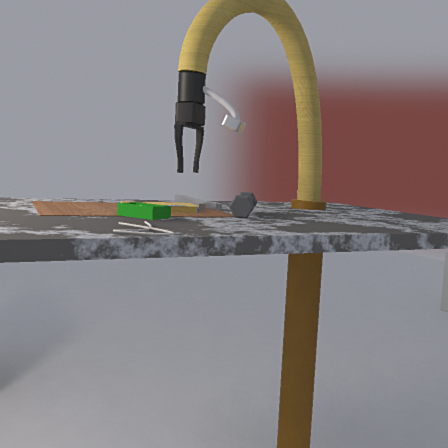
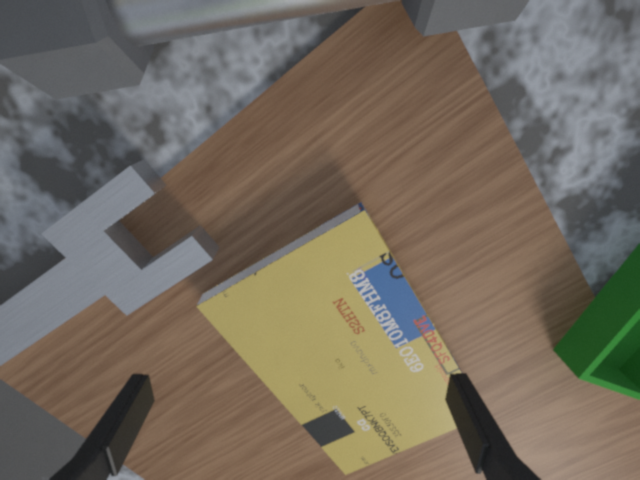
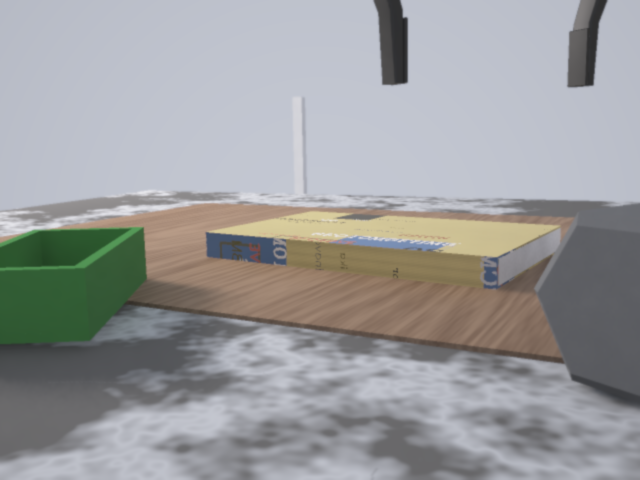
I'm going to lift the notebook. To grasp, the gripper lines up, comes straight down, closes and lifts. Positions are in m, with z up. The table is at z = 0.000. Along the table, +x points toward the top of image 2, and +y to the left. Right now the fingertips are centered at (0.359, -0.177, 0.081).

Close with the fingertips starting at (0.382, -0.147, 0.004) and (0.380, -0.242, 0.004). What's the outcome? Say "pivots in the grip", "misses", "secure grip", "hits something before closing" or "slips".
slips
